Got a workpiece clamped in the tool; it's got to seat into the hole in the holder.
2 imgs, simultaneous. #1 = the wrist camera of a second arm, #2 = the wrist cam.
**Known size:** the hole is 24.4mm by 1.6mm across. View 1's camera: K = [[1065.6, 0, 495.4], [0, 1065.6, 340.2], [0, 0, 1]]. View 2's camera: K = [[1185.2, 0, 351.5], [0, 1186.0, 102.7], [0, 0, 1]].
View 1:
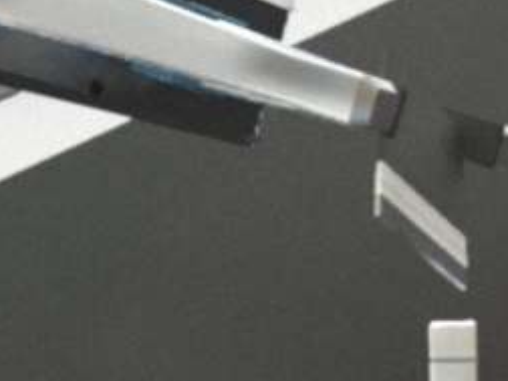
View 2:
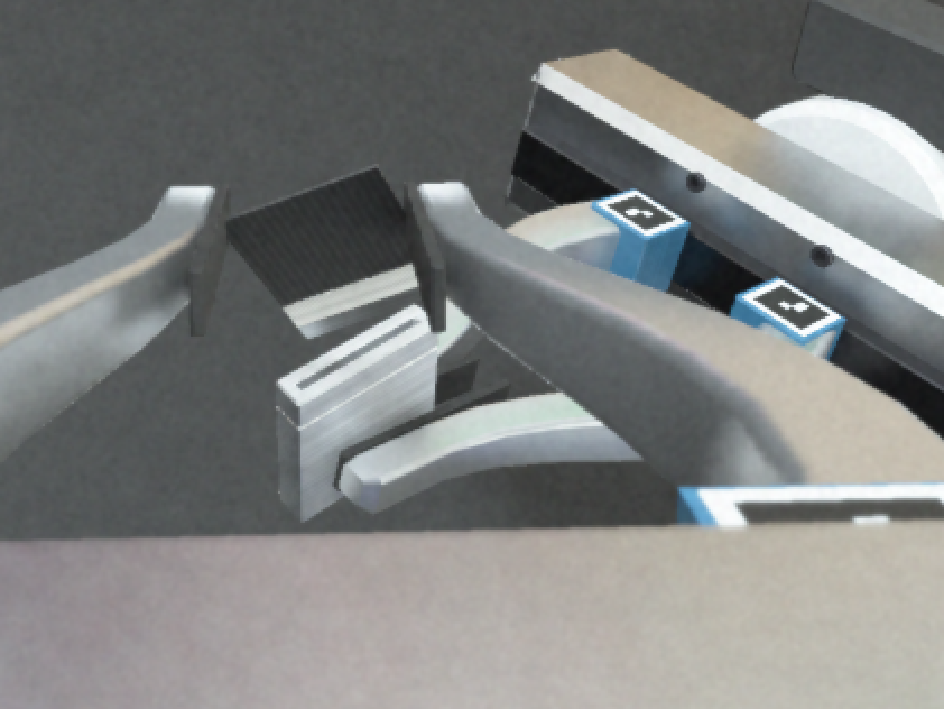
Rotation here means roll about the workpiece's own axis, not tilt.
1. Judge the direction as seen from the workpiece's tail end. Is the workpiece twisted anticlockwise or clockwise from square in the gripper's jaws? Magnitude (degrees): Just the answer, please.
anticlockwise, 7°

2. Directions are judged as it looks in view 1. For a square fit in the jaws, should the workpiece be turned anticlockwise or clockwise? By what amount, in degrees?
anticlockwise, 7°

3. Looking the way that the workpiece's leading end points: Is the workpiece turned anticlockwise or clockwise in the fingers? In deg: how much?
anticlockwise, 7°

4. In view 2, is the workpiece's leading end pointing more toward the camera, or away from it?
away
